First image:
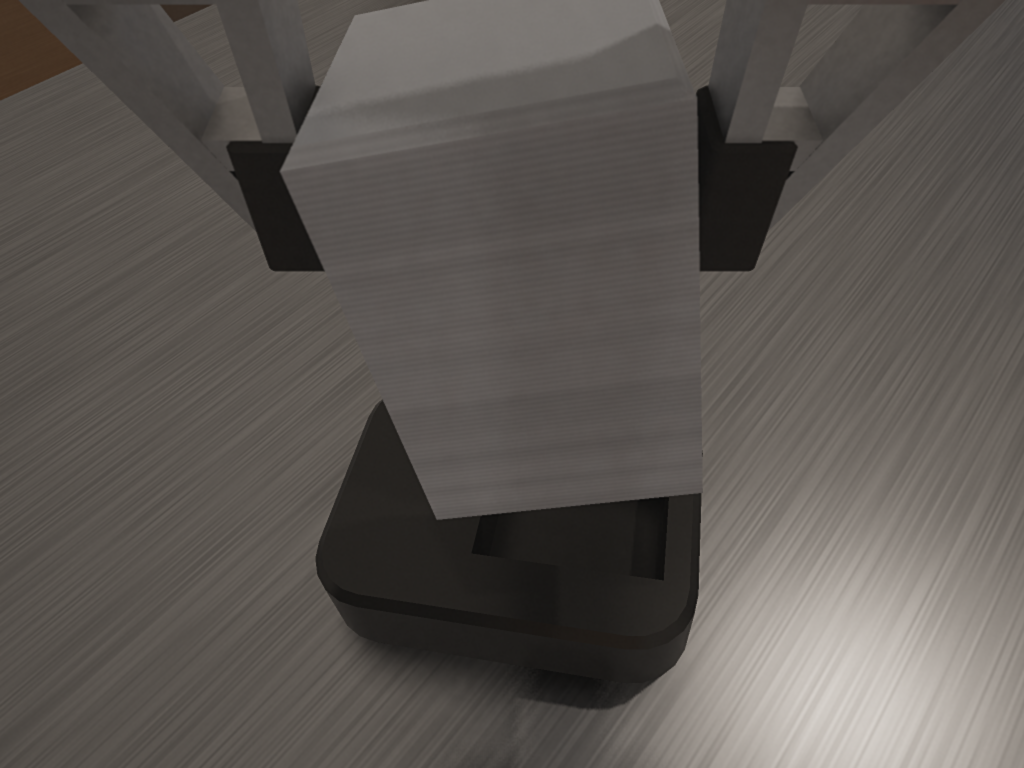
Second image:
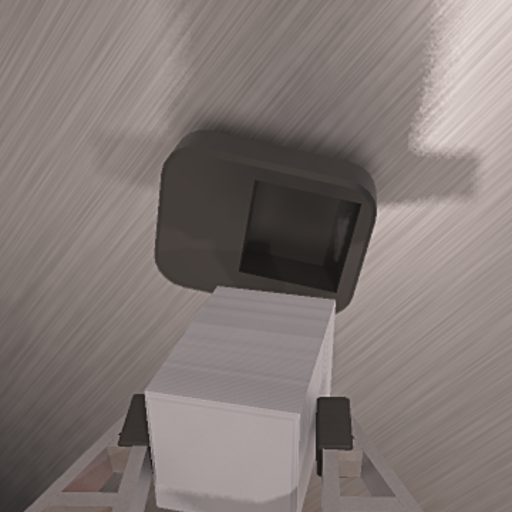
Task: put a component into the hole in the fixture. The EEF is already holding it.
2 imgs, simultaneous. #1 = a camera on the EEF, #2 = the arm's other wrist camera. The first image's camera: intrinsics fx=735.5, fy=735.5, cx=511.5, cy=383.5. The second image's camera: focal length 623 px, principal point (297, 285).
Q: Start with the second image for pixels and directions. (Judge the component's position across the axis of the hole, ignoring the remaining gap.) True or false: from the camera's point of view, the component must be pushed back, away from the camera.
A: False
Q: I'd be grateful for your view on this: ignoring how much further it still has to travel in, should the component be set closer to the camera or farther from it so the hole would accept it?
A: closer
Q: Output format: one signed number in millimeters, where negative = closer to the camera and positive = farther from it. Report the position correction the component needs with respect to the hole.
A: -12.6
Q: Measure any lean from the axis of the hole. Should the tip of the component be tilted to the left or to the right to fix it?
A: The tip should be tilted to the left.
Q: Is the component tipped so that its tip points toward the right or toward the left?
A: Its tip points toward the right.
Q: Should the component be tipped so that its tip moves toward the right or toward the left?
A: Its tip should move toward the left.
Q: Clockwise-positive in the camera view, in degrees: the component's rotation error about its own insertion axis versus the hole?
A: -11°
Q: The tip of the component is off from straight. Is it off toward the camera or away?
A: away
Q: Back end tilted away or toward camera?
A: toward
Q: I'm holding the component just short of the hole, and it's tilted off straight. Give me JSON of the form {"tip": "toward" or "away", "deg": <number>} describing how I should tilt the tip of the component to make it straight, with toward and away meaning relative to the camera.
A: {"tip": "toward", "deg": 4}
